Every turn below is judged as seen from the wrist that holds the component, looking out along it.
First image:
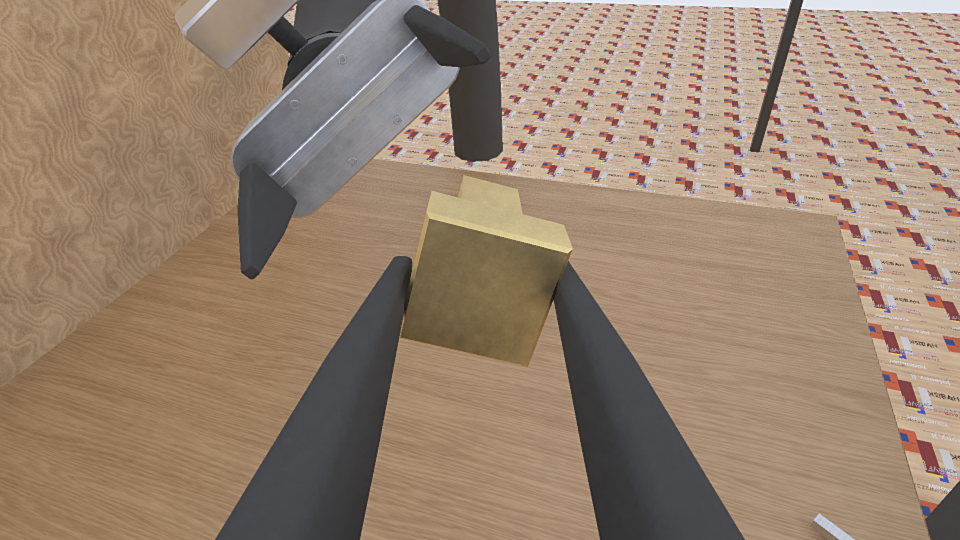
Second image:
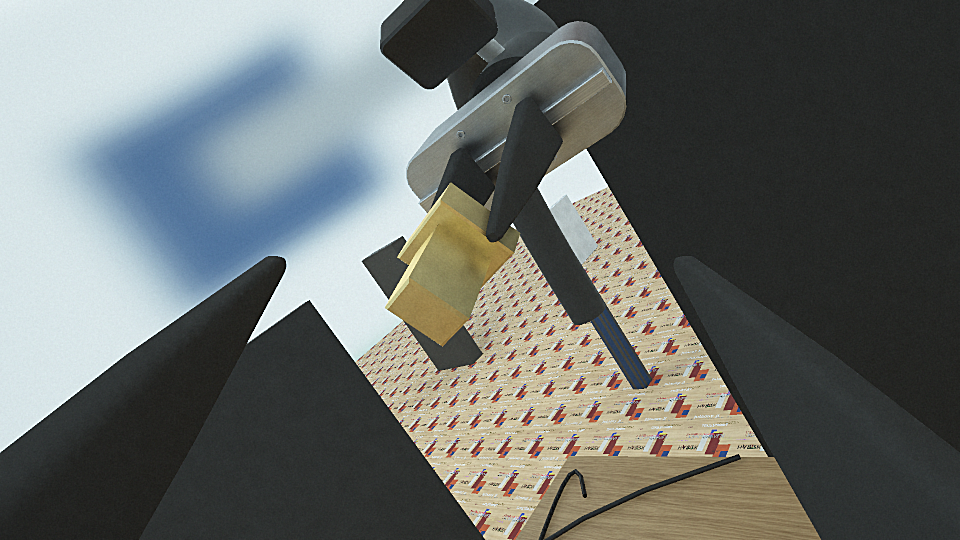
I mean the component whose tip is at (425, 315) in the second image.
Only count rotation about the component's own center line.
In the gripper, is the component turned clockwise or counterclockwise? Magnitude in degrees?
15 degrees clockwise
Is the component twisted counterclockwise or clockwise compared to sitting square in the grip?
clockwise
